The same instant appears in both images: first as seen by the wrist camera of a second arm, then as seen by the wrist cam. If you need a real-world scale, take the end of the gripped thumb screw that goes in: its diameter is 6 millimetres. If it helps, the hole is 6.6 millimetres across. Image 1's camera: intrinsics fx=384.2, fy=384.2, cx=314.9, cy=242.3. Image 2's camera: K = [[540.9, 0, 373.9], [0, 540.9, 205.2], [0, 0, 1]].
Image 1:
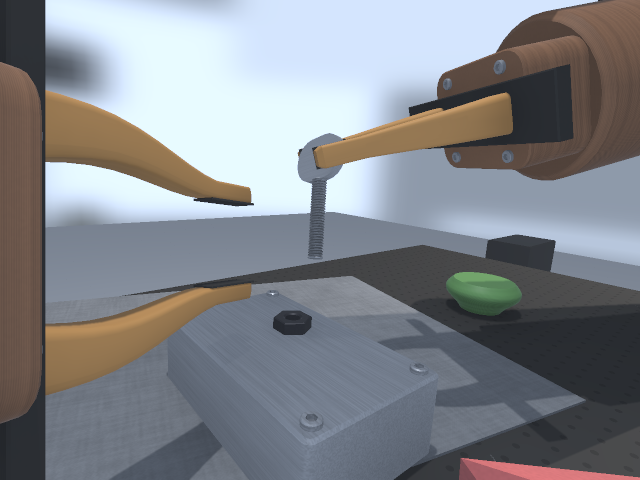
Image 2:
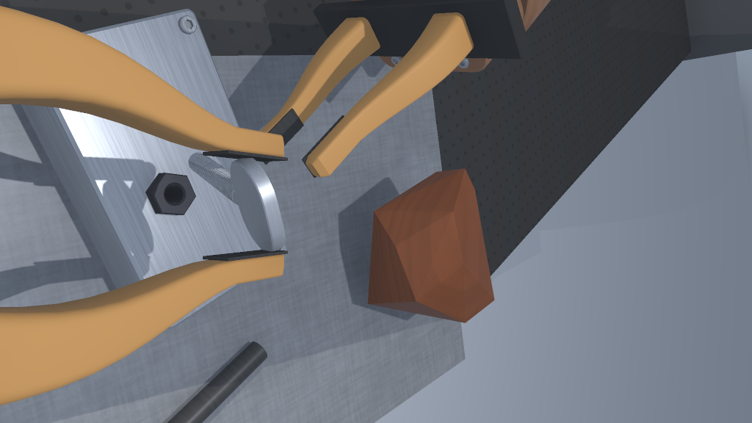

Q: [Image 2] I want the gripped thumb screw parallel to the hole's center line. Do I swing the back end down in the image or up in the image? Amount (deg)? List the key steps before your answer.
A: Tip at [197, 161]
30 mm back along its center line: [241, 193]
If it were straight, that would be at [254, 154]
The difference has a component of 37.8 px down in the image
At about 3.9 px/mm, that's 37.8 / 3.9 = 9.7 mm
Its back end leans asin(9.7 / 30) = 19° that way, so its tip points up in the image
Answer: up, 19°
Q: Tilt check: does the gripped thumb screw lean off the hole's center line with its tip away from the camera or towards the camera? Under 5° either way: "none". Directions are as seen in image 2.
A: away
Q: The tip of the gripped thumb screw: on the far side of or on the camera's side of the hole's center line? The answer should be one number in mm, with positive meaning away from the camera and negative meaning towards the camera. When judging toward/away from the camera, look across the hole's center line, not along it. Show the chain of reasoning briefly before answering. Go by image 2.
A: Image 2: tip at [197, 161], hole at [174, 194]
Image 1: tip at [315, 258], hole at [292, 316]
Let g be the gap along the axis, d the offset away from image 2's camera, and s the offset downward in image 2
s ≈ -9.7 mm
In image 2 it looks 6.7 mm out along the axis: 0.43 g + 0.9 d + 0.05 s = 6.7
In image 1 it looks 21.7 mm out along the axis: 0.93 g - 0.12 d + 0.36 s = 21.7
Solving: g = 26.5 mm, d = -4.7 mm
Answer: -4.7
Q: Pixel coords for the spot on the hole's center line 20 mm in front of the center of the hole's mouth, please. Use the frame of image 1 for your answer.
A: [294, 269]
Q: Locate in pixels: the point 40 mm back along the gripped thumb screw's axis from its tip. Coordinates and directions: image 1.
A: [320, 157]
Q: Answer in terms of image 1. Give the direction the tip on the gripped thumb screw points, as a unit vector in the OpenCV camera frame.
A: [-0.06, 0.99, -0.16]
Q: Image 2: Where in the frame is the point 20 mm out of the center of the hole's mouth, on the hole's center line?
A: [204, 193]
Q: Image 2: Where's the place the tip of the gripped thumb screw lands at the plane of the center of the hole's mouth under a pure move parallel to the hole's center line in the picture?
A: [158, 166]
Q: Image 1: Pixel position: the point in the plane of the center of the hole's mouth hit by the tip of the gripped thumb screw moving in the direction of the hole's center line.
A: [311, 324]
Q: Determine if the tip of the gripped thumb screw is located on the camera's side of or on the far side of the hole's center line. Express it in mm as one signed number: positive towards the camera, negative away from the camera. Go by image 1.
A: 7.6
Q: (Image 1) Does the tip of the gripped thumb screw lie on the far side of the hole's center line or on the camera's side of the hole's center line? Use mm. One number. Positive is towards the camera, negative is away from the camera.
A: 7.6
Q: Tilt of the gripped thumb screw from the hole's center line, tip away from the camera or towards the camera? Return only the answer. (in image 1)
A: towards
